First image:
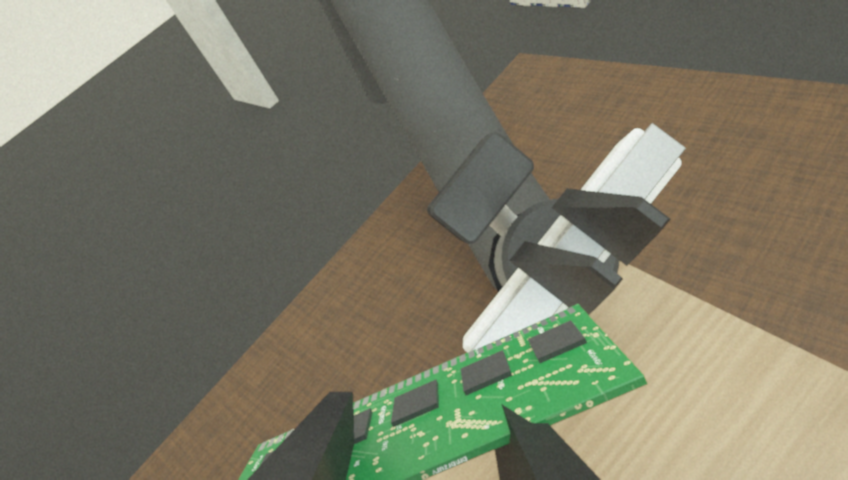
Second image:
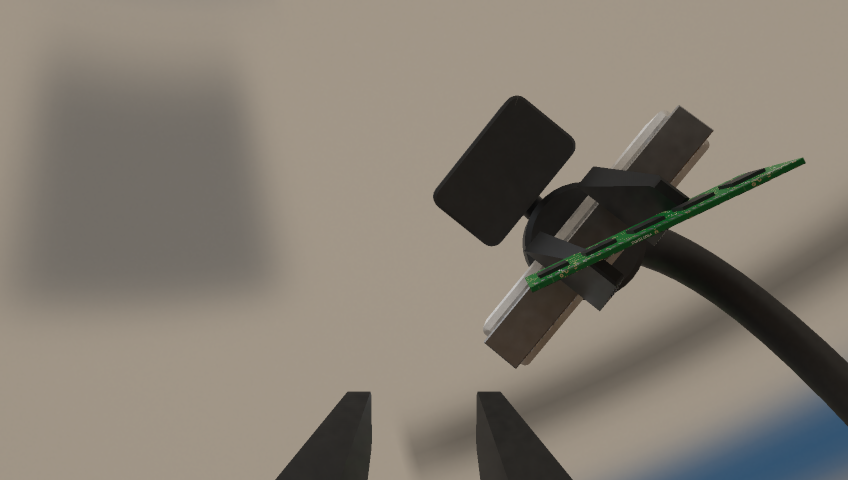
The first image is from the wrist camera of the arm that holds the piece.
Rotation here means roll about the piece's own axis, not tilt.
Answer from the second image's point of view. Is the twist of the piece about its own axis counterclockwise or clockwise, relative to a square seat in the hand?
Clockwise
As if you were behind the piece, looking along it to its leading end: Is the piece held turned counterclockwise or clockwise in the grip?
Counterclockwise
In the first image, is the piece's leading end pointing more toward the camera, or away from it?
Away
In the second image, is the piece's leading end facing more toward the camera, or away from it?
Toward
